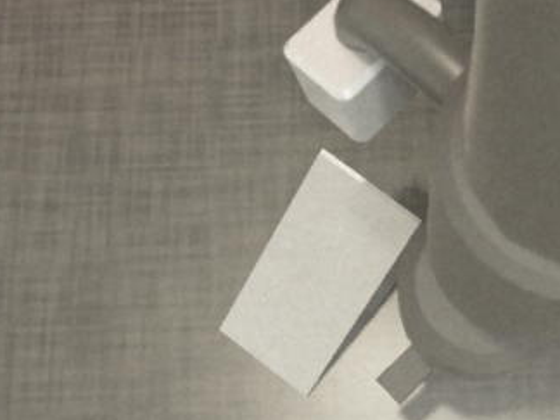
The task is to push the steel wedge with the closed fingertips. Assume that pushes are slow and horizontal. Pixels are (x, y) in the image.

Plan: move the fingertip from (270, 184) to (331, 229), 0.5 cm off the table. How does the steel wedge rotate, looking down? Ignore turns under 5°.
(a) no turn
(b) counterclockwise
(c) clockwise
c
